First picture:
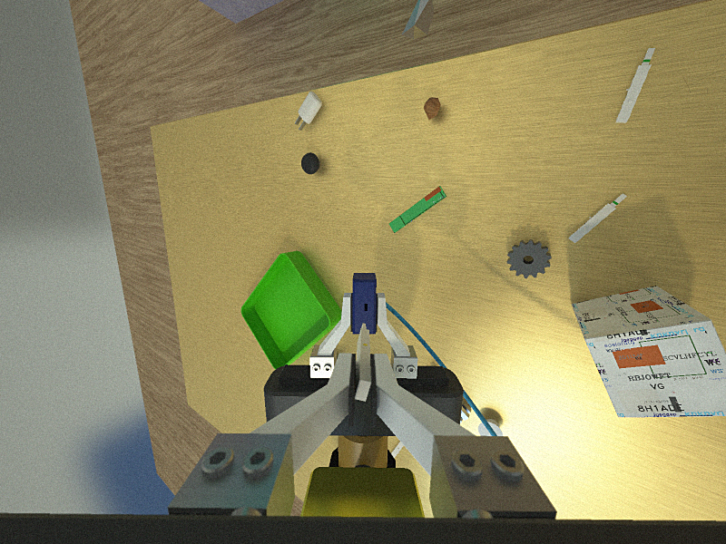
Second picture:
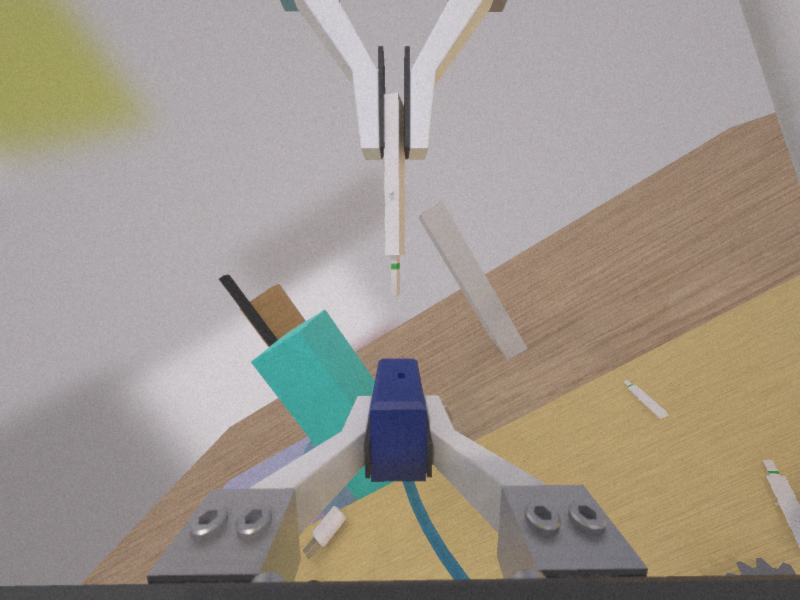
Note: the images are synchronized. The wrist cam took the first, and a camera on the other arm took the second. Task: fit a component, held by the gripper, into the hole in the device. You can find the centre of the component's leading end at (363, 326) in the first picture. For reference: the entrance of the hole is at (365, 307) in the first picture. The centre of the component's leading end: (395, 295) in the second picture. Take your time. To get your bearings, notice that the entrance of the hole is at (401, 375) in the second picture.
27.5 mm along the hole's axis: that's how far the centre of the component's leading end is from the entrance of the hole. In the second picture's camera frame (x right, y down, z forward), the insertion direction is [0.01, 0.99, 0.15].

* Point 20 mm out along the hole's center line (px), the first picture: (366, 318)
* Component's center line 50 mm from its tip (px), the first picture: (362, 379)
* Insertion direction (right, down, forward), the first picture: [0.00, -0.19, 0.98]
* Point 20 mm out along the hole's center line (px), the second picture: (400, 317)
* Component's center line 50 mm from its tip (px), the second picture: (394, 125)
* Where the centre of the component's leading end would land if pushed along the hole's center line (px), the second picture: (396, 378)
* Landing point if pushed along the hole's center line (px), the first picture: (363, 310)

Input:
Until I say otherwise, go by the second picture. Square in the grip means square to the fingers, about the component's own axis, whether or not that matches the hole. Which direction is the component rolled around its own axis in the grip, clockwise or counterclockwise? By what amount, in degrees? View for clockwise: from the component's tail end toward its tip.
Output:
Unclear from this view: probably between 42° clockwise and 9° clockwise. A closer look or another angle would help.

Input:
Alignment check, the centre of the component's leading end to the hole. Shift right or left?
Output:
Right

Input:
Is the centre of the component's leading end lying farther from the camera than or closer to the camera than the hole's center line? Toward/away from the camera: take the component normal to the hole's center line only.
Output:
Closer

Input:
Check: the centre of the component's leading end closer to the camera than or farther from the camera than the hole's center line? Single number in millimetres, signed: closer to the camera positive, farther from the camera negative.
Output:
1.9

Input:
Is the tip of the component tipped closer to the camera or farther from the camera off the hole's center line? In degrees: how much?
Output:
0°

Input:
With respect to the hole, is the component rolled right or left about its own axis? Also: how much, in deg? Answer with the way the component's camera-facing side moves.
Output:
Unclear from this view: probably between 33° left and 1° right. I'd look again from closer, or from another side.

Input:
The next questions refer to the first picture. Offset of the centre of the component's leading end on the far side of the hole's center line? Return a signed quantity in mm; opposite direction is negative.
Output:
1.9
